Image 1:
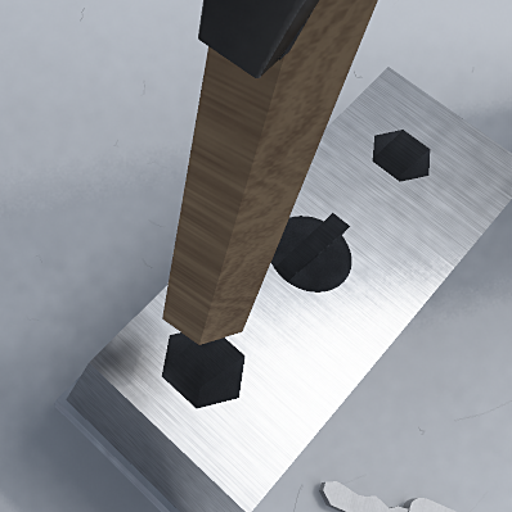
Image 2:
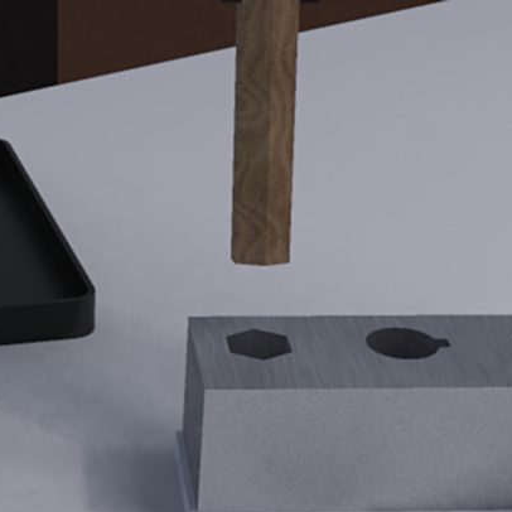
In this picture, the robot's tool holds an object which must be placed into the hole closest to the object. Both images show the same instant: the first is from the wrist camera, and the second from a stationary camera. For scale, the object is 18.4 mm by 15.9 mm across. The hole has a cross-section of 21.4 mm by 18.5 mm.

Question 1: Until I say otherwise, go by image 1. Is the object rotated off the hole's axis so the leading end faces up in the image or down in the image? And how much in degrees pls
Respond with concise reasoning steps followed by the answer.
Leading end at [204, 306]
50 mm back along its center line: [252, 133]
If it were straight, that would be at [325, 178]
The difference has a component of 50.6 px up in the image
At about 6.22 px/mm, that's 50.6 / 6.22 = 8.1 mm
Its rear end leans asin(8.1 / 50) = 9° that way, so its leading end points down in the image
Final answer: Down, 9 degrees
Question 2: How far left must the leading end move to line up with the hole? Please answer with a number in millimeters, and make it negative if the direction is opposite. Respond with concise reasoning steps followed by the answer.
Leading end at [204, 306], hole at [203, 366]
Gap along the axis ≈ 22.5 mm
Pushed straight in, it lands at [173, 338]
Its miss has a component of 27.4 px left
Scale that way ≈ 4.14 px/mm
Offset = 27.4 / 4.14 = 6.6 mm
Final answer: -6.6
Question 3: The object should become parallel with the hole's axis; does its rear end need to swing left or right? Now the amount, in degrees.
Right, 10 degrees
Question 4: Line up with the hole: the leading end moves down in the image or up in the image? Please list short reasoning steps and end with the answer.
Leading end at [204, 306], hole at [203, 366]
Gap along the axis ≈ 22.5 mm
Pushed straight in, it lands at [173, 338]
Its miss has a component of 27.3 px up in the image
Scale that way ≈ 4.04 px/mm
Offset = 27.3 / 4.04 = 6.8 mm
Final answer: Down
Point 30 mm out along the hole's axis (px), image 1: [254, 325]
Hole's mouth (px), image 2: [258, 344]
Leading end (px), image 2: [259, 261]
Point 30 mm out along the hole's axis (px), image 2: [266, 249]
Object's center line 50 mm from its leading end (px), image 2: [265, 84]
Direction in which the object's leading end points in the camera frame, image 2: [0.00, 0.95, 0.31]
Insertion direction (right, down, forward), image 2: [-0.02, 0.85, 0.53]
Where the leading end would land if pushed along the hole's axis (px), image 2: [254, 330]
